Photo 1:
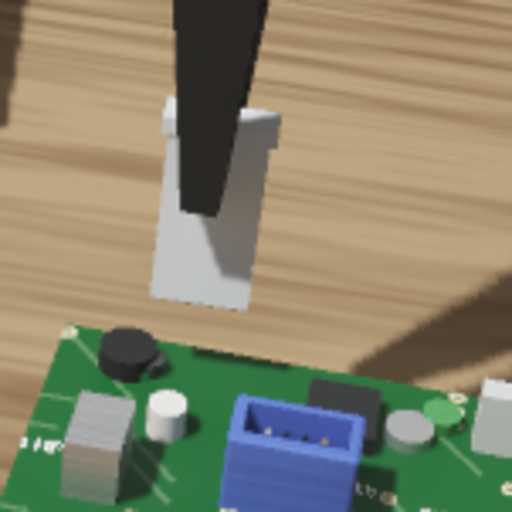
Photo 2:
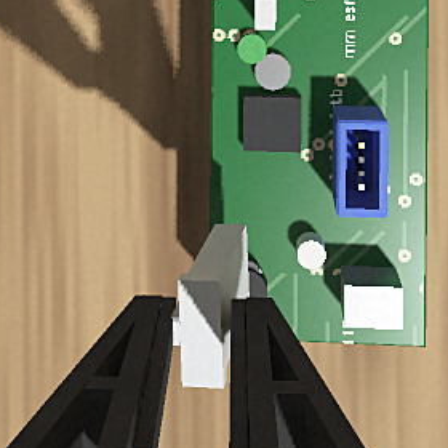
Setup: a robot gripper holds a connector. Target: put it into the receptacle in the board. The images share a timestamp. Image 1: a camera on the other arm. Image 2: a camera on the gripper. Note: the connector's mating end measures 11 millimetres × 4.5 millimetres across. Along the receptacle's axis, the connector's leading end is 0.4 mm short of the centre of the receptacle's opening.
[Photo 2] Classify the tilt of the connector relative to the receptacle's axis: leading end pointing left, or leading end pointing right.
Right

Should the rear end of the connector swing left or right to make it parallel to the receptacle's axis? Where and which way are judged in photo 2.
Right

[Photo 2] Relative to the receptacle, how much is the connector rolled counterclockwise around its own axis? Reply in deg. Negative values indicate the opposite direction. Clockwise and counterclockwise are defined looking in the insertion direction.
+3

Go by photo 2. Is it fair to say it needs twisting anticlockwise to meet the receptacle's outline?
No

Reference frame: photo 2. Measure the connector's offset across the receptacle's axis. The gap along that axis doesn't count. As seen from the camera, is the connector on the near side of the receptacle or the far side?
far

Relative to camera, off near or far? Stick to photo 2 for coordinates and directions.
Far

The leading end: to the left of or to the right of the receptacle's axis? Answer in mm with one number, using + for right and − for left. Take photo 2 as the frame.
-19.5
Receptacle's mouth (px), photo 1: [298, 425]
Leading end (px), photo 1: [200, 295]
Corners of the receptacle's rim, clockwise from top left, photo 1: [248, 401], [353, 420], [348, 450], [241, 431]
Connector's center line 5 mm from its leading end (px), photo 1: [205, 257]
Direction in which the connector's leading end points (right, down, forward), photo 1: [-0.12, 0.88, 0.45]
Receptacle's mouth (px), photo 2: [362, 169]
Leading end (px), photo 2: [232, 261]
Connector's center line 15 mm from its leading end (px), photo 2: [213, 306]
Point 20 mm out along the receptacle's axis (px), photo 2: [378, 214]
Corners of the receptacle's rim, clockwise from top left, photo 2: [346, 129], [379, 130], [379, 209], [345, 208]
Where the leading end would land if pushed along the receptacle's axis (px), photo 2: [232, 260]
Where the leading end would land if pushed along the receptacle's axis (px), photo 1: [200, 298]
